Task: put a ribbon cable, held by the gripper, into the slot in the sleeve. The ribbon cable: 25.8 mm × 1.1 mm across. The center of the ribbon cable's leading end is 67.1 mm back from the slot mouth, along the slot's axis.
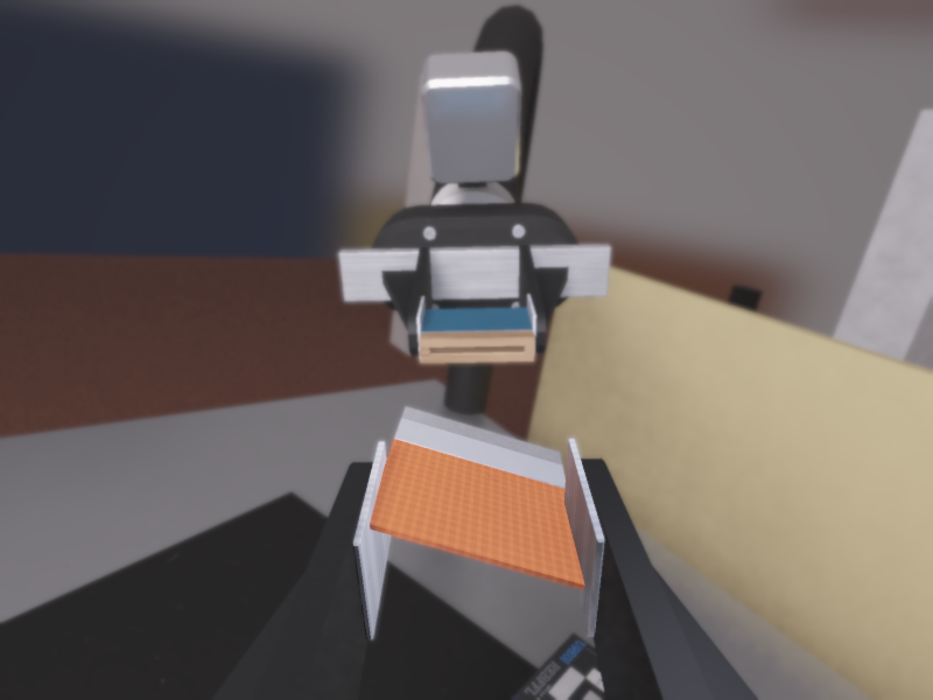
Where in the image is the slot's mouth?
(477, 350)
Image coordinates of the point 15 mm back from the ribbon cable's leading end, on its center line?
(479, 486)
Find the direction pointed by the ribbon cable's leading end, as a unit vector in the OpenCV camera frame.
[0.05, -0.35, 0.94]
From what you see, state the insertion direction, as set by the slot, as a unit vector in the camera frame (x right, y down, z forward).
[0.00, -0.42, 0.91]
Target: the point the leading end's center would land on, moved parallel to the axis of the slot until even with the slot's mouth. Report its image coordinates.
(477, 293)
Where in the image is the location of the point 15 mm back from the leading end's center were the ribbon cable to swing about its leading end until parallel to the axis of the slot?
(484, 493)
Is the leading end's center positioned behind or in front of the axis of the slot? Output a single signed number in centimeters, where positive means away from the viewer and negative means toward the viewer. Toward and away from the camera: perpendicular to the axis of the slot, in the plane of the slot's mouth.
-1.7
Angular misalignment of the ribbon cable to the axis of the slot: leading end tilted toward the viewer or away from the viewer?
Away
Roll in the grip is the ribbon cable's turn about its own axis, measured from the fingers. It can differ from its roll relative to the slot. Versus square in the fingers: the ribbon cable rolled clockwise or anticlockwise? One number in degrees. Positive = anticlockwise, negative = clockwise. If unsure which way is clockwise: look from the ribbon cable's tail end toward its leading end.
-18.2
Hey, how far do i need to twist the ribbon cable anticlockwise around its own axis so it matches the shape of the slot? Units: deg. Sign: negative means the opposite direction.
+18.1
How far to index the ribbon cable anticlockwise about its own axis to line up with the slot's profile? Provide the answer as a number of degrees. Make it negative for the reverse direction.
+18.1
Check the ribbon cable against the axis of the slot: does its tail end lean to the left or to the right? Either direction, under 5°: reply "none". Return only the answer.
none
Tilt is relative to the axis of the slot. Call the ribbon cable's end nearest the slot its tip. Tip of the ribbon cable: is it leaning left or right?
Right.
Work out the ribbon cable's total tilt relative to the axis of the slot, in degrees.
5.3°
